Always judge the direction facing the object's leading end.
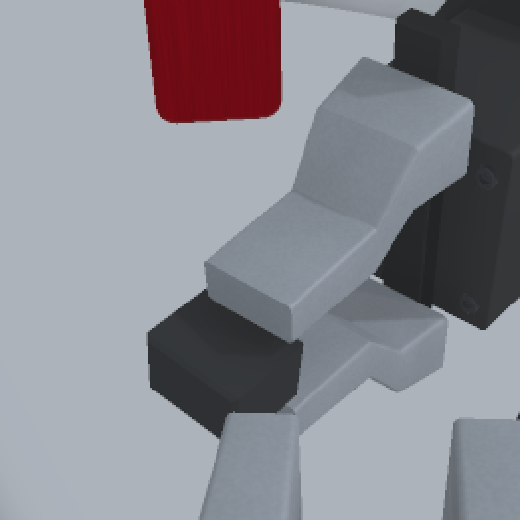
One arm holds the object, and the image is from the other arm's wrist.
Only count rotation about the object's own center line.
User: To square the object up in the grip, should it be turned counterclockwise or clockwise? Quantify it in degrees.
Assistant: 8° counterclockwise
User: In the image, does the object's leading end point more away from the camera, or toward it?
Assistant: toward
